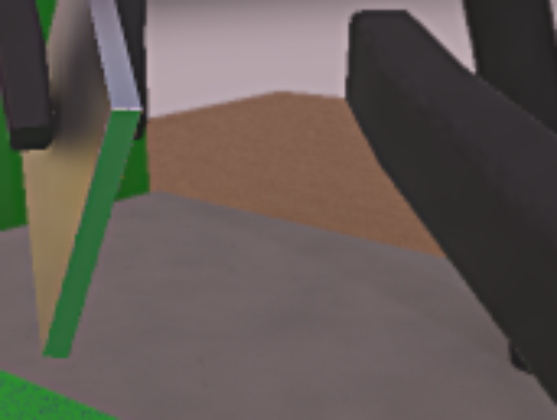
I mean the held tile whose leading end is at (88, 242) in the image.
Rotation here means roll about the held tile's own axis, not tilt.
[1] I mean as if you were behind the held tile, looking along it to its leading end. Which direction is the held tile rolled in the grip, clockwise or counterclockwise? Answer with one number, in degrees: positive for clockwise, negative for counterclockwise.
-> -13
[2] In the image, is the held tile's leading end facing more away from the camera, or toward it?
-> Toward
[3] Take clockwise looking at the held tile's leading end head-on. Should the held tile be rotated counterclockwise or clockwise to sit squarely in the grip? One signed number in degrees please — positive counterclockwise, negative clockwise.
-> 13
